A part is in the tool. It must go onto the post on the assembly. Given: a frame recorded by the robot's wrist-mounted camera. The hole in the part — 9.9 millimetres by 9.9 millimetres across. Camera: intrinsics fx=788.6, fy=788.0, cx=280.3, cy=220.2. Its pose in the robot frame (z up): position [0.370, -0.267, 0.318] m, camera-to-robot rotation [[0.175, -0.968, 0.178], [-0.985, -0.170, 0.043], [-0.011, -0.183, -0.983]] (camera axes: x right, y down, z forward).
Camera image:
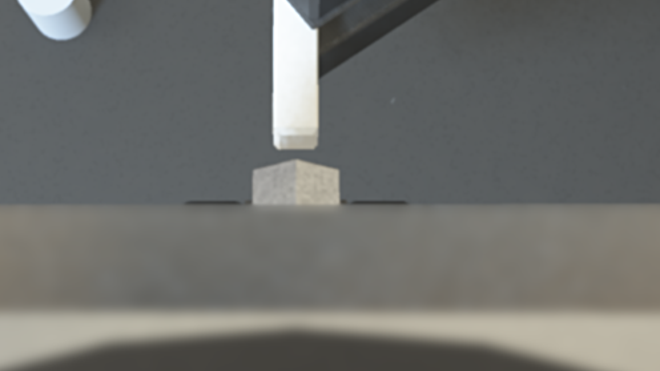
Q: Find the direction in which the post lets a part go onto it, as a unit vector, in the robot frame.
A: [0.97, 0.17, -0.16]
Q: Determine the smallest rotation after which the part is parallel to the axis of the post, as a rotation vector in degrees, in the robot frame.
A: [0, 0, 0]
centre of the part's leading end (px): [295, 178]
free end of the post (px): [295, 142]
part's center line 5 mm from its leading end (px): [295, 200]
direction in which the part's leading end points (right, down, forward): [0.01, -0.94, 0.34]
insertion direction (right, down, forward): [0.01, -0.94, 0.34]
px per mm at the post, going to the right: 4.6
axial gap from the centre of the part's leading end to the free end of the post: 8.5 mm
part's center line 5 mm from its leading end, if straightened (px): [295, 200]
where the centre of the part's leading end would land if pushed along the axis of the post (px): [295, 142]
